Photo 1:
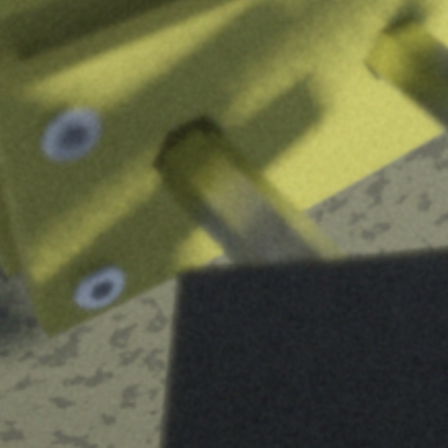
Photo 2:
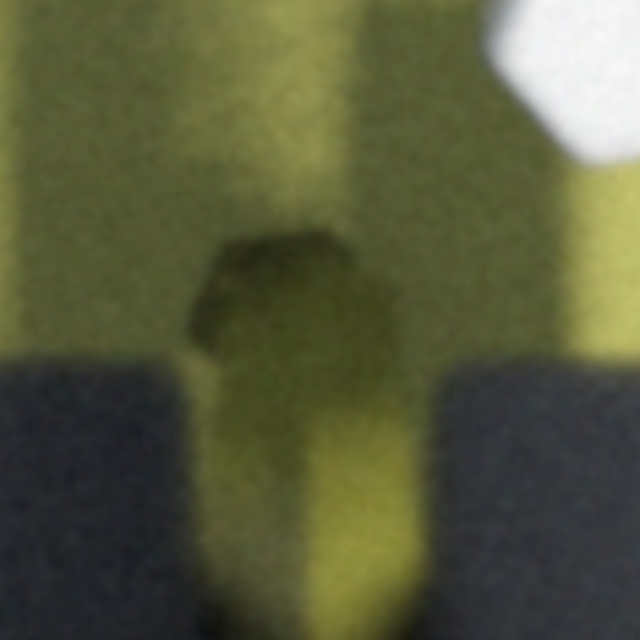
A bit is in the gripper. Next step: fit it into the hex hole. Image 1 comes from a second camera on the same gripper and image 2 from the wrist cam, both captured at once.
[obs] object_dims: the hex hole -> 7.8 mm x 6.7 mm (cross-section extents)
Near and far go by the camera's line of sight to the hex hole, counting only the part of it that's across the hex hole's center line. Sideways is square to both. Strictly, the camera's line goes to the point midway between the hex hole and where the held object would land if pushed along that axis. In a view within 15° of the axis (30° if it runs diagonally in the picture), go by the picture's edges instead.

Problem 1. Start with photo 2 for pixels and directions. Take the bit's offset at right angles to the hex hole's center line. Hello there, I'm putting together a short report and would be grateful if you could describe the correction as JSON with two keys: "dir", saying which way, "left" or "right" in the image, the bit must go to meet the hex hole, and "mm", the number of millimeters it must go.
{"dir": "left", "mm": 0.7}
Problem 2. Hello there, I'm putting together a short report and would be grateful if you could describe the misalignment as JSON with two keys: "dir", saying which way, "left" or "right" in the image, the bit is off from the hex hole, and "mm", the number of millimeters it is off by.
{"dir": "right", "mm": 0.7}
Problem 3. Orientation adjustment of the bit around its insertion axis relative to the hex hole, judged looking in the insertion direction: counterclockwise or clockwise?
clockwise
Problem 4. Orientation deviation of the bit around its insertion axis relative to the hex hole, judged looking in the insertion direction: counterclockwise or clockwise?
counterclockwise
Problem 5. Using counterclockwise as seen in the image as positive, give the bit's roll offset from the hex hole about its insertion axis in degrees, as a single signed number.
21
